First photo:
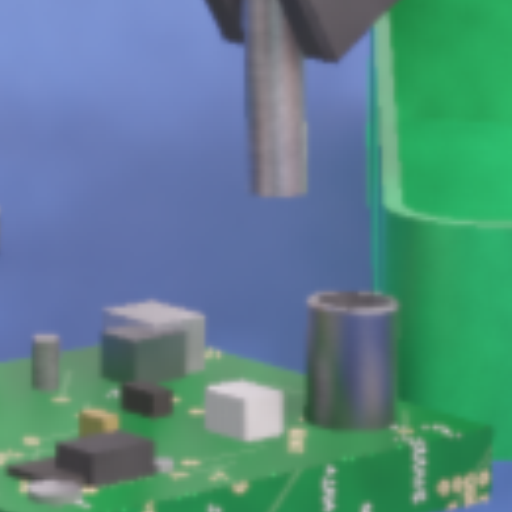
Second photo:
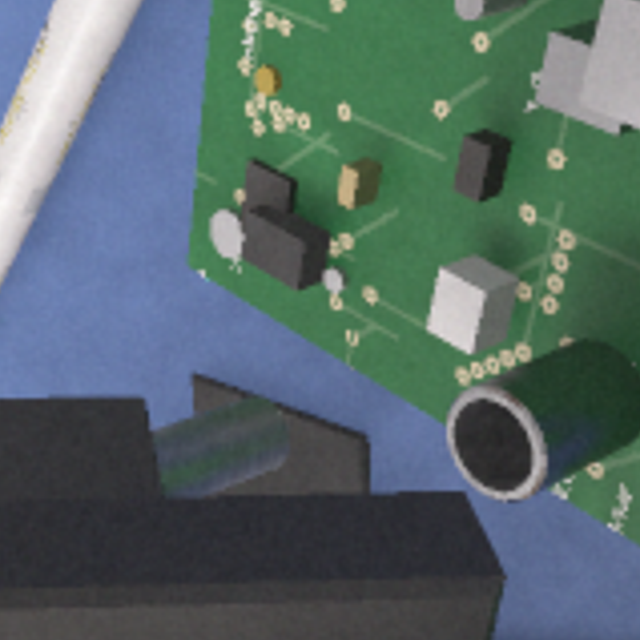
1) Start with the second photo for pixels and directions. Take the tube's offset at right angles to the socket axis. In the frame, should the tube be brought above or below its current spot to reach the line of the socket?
Below
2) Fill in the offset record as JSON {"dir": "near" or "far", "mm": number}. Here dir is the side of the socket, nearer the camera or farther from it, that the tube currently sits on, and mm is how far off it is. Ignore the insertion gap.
{"dir": "far", "mm": 11}
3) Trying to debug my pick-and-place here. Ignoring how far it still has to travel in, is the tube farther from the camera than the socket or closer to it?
Farther
